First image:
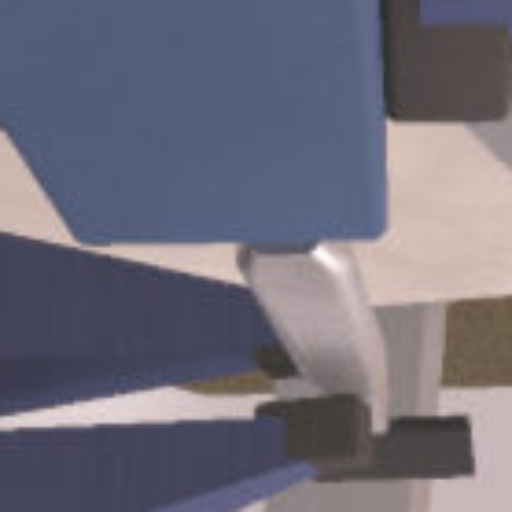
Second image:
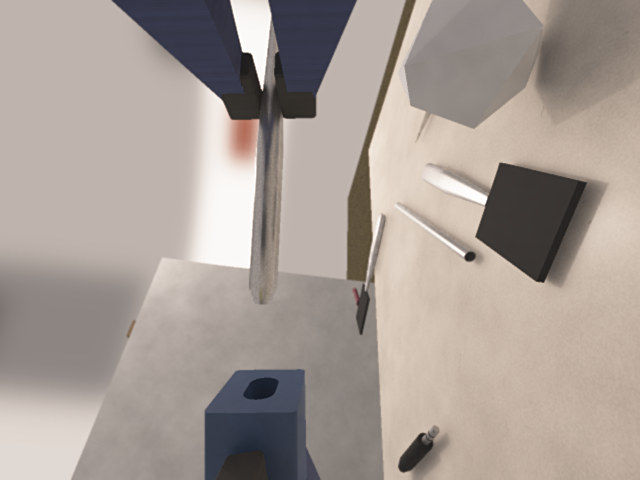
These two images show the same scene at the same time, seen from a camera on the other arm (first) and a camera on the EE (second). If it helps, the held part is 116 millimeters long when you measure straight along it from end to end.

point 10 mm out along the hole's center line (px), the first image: [248, 190]
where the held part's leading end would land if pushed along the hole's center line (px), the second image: [263, 384]
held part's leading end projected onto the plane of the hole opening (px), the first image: [258, 129]
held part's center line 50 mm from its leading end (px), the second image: [272, 106]
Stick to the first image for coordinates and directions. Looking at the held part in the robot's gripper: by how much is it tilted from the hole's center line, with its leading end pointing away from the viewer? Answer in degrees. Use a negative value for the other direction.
-1.7
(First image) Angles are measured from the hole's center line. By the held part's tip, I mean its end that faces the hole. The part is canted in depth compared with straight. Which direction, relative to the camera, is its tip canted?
Toward the camera
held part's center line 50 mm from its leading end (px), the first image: [352, 380]
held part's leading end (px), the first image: [286, 237]
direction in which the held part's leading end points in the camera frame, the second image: [-0.03, 0.99, -0.11]
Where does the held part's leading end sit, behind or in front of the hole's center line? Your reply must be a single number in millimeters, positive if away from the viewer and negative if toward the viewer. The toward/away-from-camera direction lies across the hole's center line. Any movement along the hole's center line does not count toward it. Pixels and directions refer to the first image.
-0.6
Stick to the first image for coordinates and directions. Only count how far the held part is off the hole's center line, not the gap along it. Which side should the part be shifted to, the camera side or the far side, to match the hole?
The far side, 0.6 mm.
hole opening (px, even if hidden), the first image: [230, 129]
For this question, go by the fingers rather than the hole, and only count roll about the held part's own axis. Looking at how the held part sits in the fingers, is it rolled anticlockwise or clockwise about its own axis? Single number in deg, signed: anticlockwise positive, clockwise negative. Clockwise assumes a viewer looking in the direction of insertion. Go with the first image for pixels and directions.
0.1
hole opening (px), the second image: [261, 387]
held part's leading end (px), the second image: [262, 303]
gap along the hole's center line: 19.2 mm
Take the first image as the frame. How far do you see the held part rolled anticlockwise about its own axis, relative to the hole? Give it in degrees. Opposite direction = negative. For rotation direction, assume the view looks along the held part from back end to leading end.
0.0
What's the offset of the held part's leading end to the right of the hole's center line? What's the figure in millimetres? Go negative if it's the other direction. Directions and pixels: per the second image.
0.4
